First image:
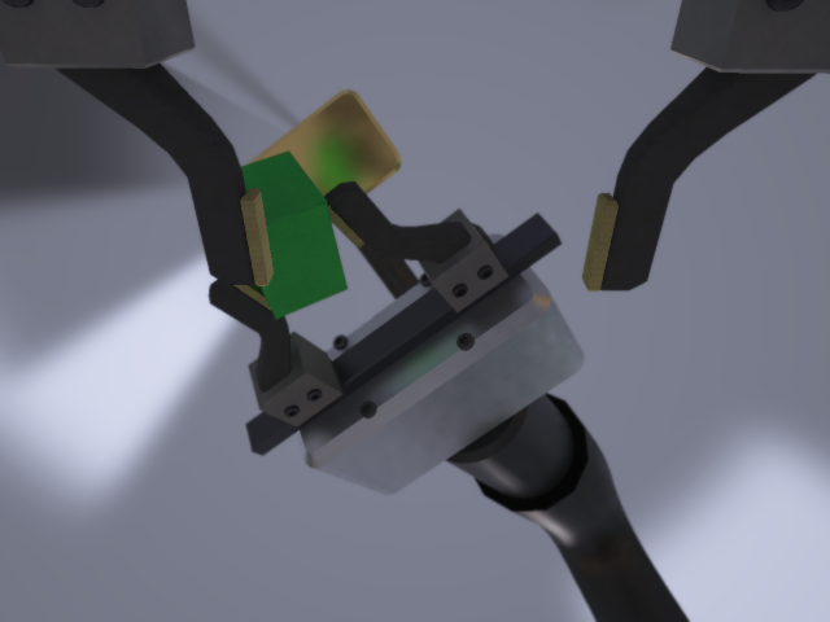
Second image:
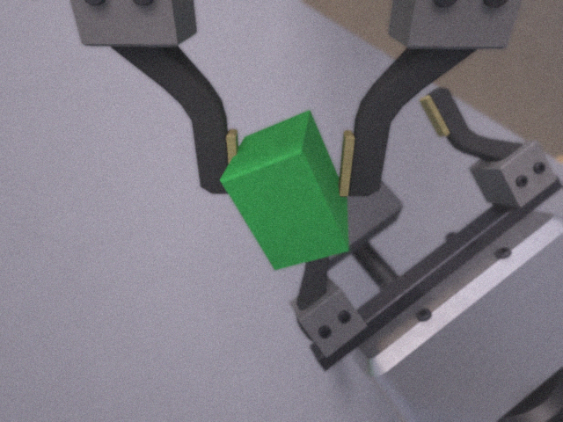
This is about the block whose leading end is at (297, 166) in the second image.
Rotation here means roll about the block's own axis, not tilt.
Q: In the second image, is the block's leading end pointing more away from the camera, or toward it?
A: away
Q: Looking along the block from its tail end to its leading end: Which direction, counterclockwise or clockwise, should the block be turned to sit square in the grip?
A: clockwise
